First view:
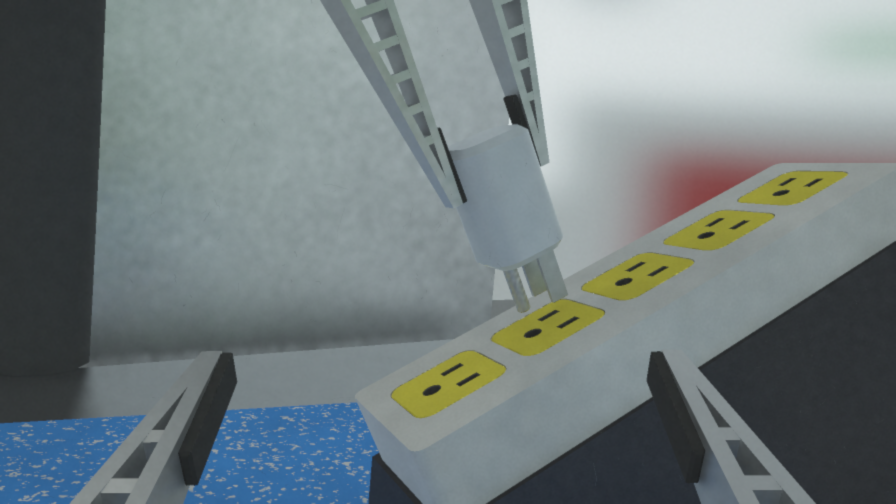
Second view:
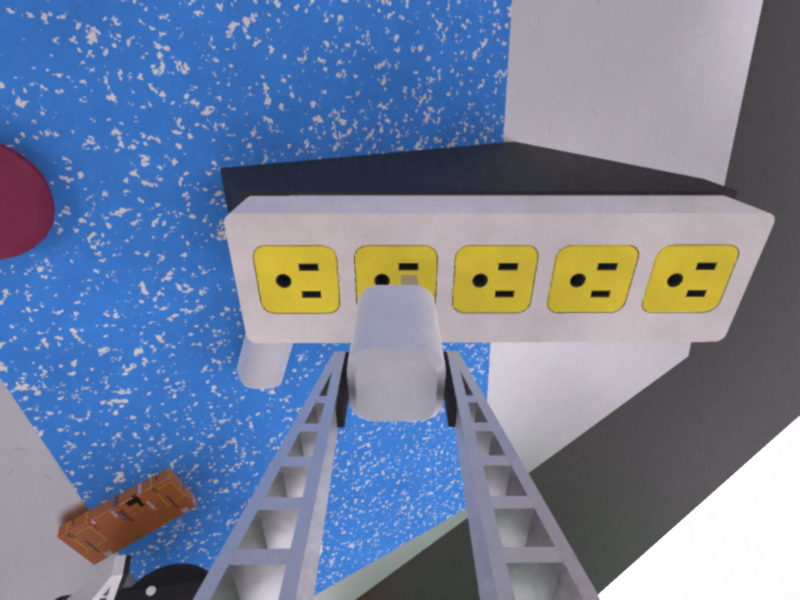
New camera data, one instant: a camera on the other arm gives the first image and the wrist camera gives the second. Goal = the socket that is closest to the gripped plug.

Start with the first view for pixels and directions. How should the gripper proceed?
It's lined up and straight, so push it straight in.
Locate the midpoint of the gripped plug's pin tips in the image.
[538, 302]
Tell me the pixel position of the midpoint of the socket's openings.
[546, 325]
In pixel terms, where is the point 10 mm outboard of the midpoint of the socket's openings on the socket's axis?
[537, 300]
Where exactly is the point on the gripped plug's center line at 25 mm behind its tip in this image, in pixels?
[515, 237]
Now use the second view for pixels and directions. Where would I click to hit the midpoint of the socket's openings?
[396, 280]
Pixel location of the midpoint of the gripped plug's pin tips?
[396, 290]
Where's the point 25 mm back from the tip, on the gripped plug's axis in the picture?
[396, 323]
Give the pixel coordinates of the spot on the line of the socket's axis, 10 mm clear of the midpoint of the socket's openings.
[396, 291]
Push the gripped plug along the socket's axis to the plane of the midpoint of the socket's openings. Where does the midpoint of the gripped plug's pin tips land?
[396, 280]
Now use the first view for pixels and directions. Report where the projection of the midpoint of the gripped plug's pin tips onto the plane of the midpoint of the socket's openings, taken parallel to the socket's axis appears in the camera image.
[546, 325]
